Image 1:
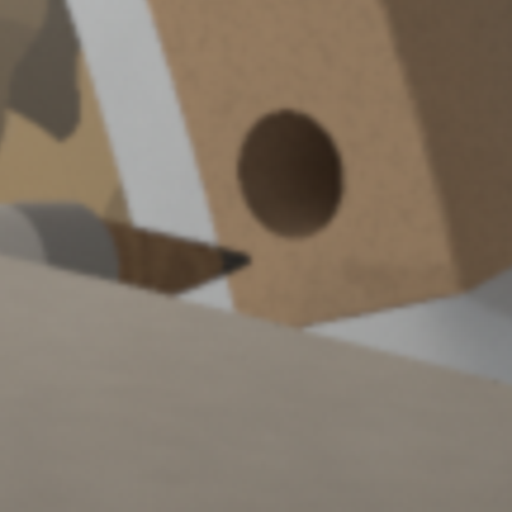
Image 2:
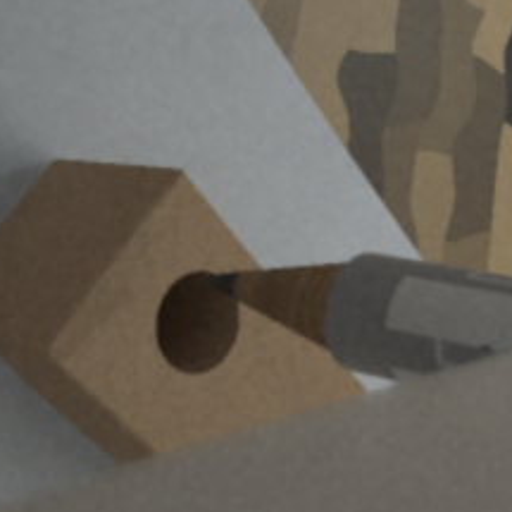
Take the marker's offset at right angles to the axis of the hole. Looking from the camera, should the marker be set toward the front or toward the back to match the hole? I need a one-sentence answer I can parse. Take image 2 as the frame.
It should be set toward the back.
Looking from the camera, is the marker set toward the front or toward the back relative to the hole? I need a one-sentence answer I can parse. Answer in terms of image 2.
It is set toward the front.
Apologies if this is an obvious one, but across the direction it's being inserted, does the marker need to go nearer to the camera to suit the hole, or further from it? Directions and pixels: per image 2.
further
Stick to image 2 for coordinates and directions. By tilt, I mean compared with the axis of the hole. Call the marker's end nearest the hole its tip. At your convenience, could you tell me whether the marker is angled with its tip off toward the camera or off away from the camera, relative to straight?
Toward
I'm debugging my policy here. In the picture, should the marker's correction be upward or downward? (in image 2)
Downward
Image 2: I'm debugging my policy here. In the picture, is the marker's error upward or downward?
Upward
